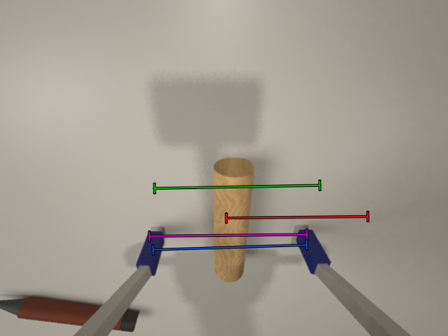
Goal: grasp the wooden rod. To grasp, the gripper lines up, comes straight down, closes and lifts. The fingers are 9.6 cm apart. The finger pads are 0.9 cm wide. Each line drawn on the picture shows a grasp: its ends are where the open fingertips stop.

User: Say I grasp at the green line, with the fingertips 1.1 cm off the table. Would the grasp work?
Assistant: Yes
